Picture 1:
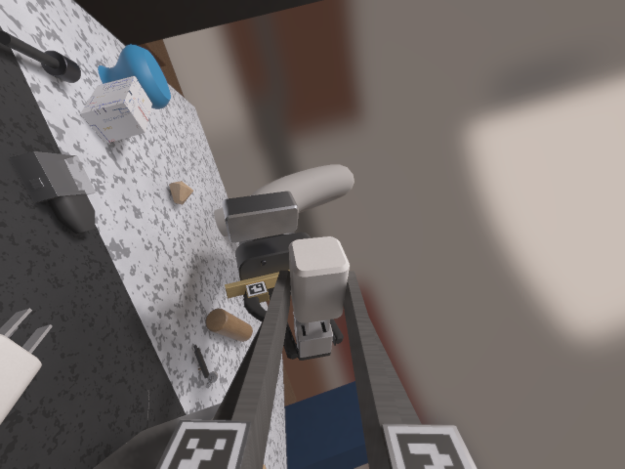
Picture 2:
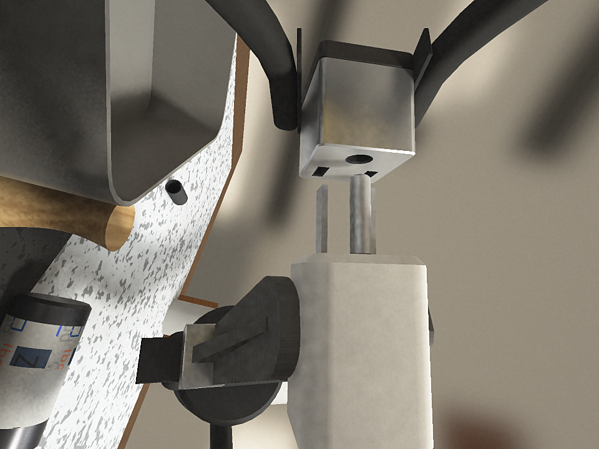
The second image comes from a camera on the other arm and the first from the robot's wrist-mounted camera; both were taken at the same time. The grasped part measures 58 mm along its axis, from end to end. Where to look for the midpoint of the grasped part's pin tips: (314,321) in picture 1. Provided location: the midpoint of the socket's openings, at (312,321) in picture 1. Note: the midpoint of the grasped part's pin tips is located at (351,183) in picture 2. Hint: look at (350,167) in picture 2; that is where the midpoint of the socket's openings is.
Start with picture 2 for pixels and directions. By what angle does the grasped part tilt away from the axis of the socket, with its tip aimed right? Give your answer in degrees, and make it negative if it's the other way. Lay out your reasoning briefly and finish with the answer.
Tip at (351,183)
50 mm back along its center line: (352,396)
If it were straight, that would be at (350,395)
The difference has a component of 2.1 px right
At about 4.48 px/mm, that's 2.1 / 4.48 = 0.5 mm
Its tail end leans asin(0.5 / 50) = 1° that way, so its tip points left
So: -1
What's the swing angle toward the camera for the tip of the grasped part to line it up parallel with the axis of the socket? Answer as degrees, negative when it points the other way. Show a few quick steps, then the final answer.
Tip at (351,183)
50 mm back along its center line: (352,396)
If it were straight, that would be at (350,395)
The difference has a component of 0.6 px toward the camera
At about 1.64 px/mm, that's 0.6 / 1.64 = 0.4 mm
Its tail end leans asin(0.4 / 50) = 0° that way
So: 0
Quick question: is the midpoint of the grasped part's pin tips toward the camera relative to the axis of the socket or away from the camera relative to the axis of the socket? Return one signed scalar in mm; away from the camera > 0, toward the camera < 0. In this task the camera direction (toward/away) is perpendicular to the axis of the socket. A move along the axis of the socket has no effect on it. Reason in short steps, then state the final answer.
Picture 2: tip at (351,183), socket at (350,167)
Picture 1: tip at (314,321), socket at (312,321)
Let g be the gap along the axis, d the offset away from picture 2's camera, and s the offset to the right in picture 2
s ≈ 0.3 mm
In picture 2 it looks 3.9 mm out along the axis: 0.95 g + 0.32 d = 3.9
In picture 1 it looks 0.0 mm out along the axis: 0.55 g - 0.71 d + 0.43 s = 0.0
Solving: g = 3.2 mm, d = 2.7 mm
So: 2.7
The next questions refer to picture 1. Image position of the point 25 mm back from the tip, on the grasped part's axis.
(316,295)
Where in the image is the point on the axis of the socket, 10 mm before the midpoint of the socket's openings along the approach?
(312,312)
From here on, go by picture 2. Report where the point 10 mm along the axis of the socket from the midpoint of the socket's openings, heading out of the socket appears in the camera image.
(350,207)
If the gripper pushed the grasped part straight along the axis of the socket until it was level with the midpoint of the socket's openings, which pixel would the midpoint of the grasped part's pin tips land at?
(351,171)
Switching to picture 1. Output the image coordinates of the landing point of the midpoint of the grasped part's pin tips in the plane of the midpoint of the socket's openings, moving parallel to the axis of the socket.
(314,324)
